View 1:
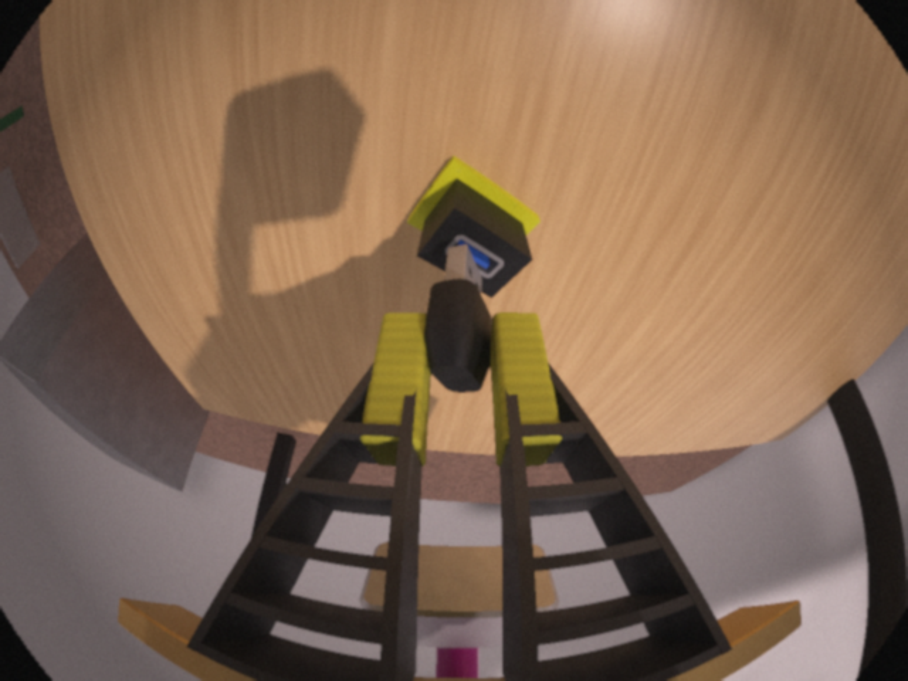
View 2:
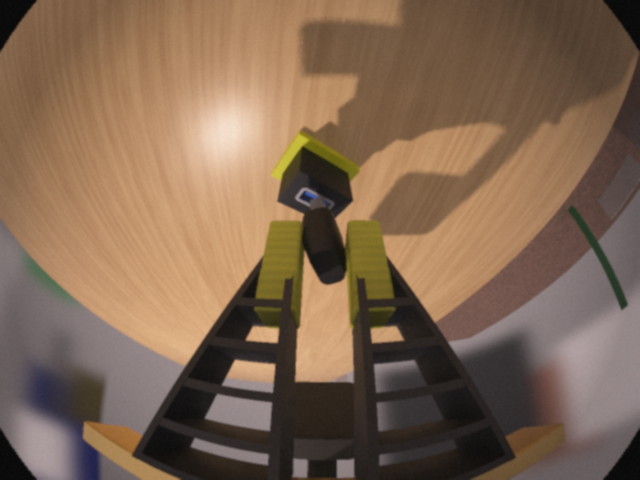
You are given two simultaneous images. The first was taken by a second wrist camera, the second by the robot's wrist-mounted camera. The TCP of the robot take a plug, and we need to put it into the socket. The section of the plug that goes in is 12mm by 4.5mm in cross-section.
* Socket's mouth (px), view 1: (475, 257)
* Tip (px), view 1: (465, 262)
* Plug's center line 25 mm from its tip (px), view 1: (458, 358)
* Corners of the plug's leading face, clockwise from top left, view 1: (447, 247), (466, 243), (482, 277), (465, 279)
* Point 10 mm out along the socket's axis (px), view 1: (475, 282)
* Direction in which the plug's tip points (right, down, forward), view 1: [0.08, -0.87, 0.48]
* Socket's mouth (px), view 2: (315, 200)
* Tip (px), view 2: (321, 211)
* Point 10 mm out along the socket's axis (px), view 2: (315, 219)
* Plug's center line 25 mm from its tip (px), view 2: (326, 257)
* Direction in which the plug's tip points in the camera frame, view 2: [-0.05, -0.62, 0.78]
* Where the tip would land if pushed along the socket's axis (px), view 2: (321, 203)
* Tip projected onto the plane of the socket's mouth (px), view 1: (466, 252)

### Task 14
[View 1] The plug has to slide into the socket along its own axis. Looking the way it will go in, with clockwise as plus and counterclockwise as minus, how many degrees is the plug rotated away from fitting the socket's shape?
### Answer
+36°

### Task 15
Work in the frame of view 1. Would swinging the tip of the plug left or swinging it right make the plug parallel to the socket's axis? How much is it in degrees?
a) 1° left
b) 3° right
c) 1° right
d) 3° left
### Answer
d

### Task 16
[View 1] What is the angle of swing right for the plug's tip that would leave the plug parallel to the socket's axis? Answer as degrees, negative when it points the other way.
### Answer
-3

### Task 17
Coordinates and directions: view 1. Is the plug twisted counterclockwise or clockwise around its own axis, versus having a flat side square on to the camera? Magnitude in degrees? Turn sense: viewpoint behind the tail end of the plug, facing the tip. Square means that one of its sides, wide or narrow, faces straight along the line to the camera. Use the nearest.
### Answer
Counterclockwise, 21°

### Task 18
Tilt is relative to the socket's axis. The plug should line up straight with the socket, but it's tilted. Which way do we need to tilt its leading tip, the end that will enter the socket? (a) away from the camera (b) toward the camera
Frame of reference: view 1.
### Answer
a

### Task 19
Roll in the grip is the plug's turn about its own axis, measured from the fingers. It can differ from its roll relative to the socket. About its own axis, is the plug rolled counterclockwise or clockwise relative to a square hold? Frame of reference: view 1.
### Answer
Counterclockwise

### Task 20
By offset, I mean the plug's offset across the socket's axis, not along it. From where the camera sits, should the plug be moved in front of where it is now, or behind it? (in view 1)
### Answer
behind

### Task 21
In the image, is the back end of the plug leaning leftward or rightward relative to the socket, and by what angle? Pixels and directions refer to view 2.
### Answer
Rightward, 3°

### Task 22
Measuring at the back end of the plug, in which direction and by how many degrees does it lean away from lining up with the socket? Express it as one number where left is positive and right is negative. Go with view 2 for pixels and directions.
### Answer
-3°

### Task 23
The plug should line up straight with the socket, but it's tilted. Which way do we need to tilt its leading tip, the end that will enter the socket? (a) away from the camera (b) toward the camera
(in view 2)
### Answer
b
